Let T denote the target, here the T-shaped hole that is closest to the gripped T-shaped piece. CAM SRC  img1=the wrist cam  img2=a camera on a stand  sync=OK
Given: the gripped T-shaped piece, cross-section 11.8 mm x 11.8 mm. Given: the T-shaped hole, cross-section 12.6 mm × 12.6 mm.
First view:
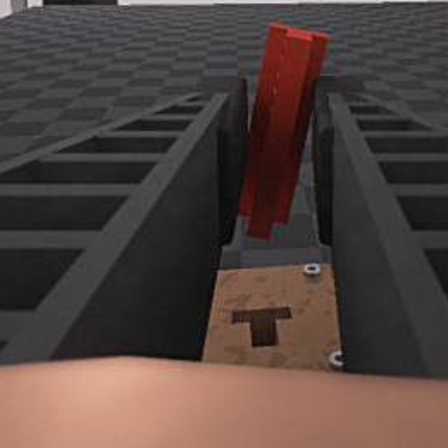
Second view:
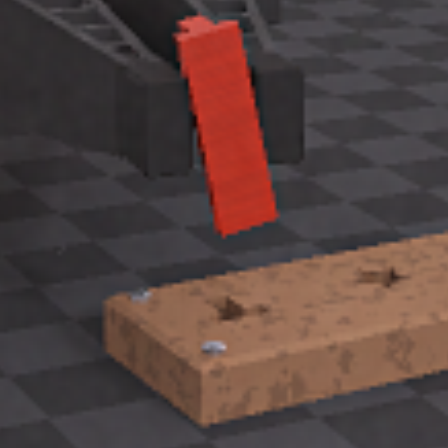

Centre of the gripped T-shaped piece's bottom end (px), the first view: (259, 224)
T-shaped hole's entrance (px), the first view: (263, 326)
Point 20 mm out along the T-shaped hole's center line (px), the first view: (262, 237)
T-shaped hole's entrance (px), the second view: (228, 307)
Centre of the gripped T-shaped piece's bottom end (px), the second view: (239, 217)
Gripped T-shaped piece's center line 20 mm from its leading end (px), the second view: (220, 124)
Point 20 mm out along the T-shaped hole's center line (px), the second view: (227, 214)
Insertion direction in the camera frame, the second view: [-0.02, 0.95, 0.31]
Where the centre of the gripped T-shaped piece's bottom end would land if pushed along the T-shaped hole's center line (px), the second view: (239, 314)
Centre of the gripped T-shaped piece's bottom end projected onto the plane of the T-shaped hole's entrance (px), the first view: (260, 313)

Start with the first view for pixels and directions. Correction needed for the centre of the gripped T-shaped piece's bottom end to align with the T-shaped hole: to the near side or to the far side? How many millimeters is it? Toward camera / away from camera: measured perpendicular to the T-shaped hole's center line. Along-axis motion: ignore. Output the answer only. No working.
Near side, 4.5 mm

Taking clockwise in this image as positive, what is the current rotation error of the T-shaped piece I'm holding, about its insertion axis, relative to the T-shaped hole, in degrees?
+8°

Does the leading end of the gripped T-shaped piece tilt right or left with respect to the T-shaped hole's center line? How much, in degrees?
Left, 12°

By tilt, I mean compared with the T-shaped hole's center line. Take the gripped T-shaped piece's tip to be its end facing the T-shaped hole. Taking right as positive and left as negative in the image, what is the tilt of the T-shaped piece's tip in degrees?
-12°
